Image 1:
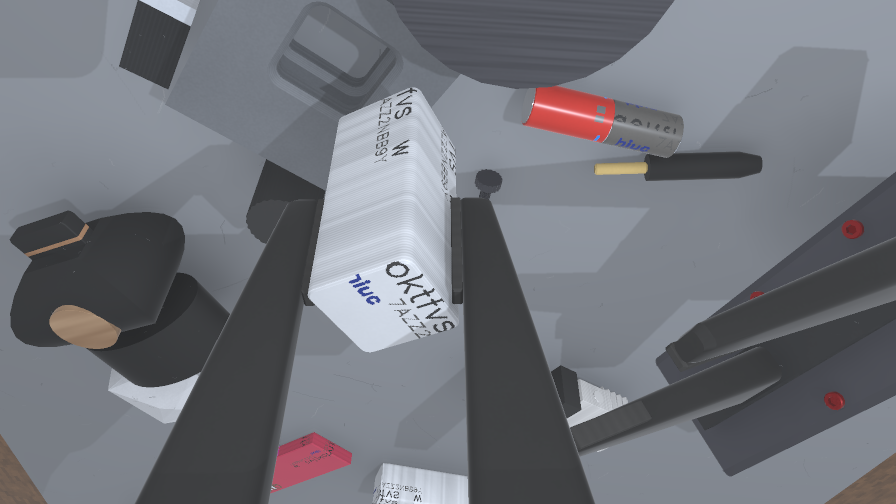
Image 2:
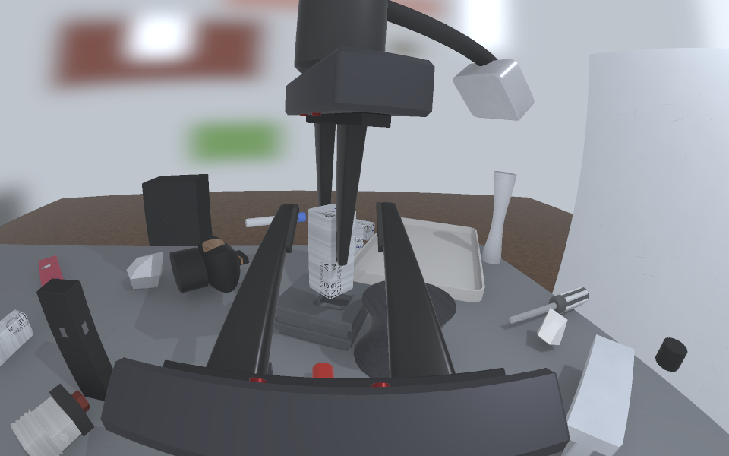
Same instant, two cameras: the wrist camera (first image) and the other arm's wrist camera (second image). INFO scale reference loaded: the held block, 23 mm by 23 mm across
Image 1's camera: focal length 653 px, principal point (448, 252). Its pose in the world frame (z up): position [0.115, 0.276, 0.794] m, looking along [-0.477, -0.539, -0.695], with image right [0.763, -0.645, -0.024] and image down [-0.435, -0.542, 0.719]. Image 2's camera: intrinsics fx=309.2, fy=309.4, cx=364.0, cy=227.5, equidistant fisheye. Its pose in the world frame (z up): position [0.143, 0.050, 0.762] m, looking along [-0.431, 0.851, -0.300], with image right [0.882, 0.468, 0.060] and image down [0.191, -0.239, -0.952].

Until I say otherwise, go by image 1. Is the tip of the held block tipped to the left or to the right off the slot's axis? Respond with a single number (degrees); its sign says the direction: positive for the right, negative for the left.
-2
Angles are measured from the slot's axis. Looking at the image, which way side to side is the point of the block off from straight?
Left
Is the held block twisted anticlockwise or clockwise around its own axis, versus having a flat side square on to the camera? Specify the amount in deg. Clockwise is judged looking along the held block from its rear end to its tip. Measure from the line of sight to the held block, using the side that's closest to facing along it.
33° anticlockwise
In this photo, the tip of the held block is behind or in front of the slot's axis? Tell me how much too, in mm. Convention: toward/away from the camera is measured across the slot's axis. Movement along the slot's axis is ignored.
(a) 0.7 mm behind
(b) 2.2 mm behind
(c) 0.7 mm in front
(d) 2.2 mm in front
b
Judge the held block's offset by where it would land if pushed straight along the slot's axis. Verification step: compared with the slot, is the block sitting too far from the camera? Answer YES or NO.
YES
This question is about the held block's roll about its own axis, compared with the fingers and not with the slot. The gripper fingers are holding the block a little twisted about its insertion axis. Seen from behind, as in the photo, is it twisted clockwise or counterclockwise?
Counterclockwise
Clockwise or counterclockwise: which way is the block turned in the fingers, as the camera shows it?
counterclockwise
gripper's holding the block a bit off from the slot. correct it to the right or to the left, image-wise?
to the left
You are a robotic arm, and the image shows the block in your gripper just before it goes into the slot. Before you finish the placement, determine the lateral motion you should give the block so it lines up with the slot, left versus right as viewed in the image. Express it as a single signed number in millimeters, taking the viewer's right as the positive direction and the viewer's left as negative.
-19.5 mm
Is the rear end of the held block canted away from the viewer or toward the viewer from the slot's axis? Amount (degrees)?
1° away
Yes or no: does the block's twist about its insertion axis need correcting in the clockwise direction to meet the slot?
No
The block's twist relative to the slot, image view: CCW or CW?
CW
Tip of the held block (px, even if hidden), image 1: (398, 135)
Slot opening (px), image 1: (334, 68)
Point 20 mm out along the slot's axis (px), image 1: (323, 110)
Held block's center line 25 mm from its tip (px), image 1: (393, 202)
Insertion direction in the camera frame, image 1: [0.02, -0.72, 0.69]
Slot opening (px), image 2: (332, 298)
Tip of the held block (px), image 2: (331, 287)
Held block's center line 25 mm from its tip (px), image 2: (331, 255)
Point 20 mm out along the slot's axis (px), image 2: (333, 275)
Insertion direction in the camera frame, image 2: [-0.06, 0.95, 0.30]
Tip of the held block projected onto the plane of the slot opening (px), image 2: (330, 311)
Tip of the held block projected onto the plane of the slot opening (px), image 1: (403, 92)
